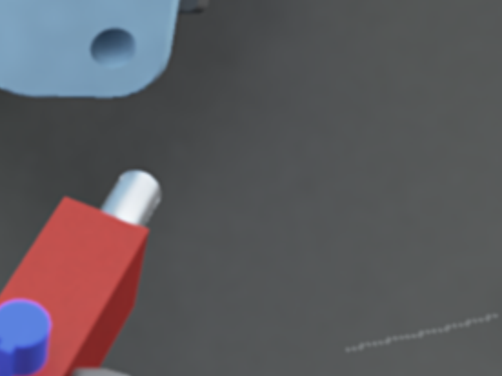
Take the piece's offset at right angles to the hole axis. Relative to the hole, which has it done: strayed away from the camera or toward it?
away
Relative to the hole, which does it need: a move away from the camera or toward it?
toward
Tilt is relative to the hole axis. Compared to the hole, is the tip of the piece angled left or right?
Right.
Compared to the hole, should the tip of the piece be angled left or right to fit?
Left.
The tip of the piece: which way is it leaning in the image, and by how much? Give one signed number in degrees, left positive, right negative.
-27°
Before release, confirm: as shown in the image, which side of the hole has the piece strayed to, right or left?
Right
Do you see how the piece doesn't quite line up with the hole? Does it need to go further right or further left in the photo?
It needs to go further left.
